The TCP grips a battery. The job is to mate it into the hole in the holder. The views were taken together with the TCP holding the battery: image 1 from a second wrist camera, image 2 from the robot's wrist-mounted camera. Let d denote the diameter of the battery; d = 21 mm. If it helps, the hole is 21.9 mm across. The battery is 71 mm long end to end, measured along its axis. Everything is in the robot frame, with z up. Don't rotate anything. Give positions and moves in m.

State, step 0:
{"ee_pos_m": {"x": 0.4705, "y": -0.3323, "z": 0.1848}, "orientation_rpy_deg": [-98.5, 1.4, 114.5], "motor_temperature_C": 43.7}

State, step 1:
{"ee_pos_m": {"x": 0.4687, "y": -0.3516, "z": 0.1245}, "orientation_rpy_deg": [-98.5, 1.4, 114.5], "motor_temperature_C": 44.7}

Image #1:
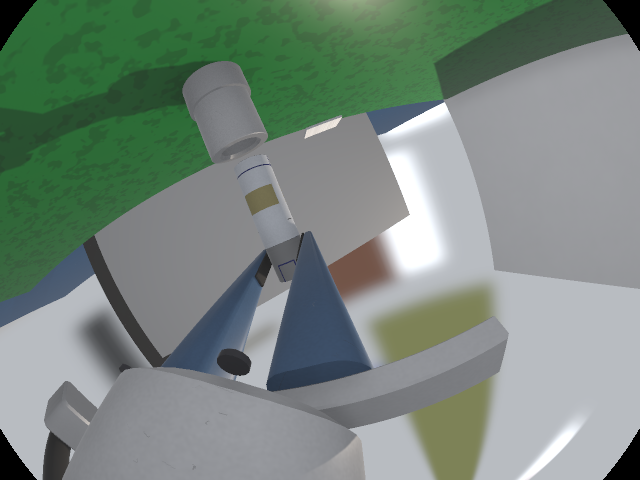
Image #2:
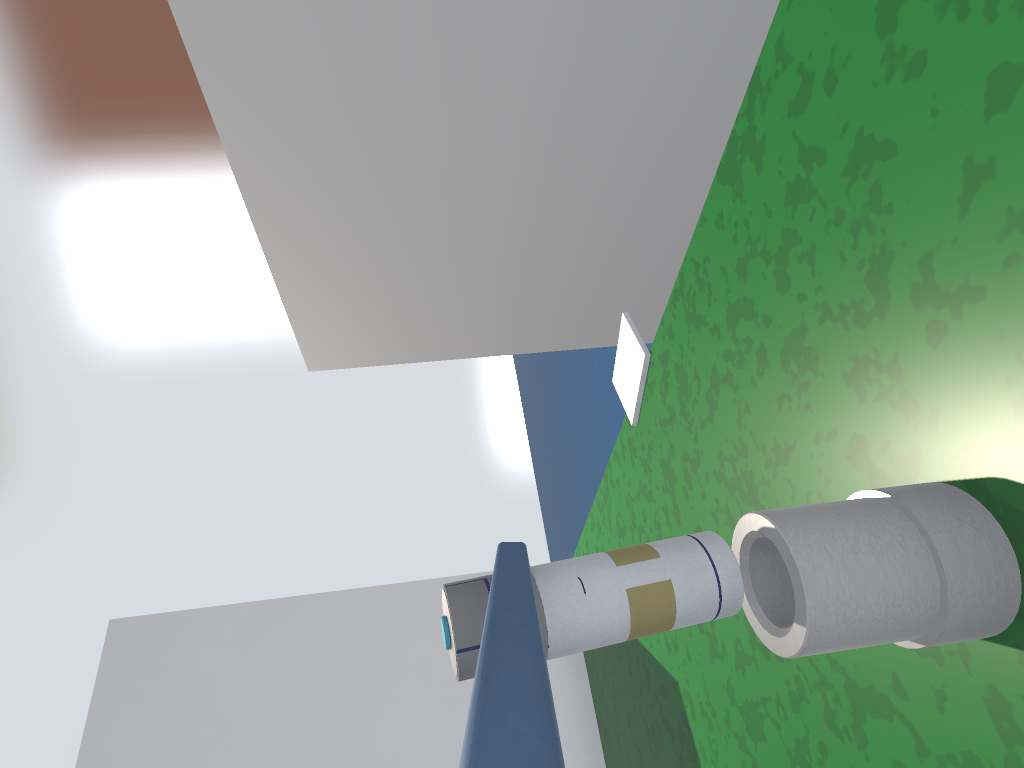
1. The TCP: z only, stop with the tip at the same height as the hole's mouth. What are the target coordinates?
{"x": 0.4687, "y": -0.3516, "z": 0.1154}
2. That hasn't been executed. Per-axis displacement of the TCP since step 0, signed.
{"x": -0.0018, "y": -0.0193, "z": -0.0603}
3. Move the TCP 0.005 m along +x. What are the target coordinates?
{"x": 0.4737, "y": -0.3516, "z": 0.1245}
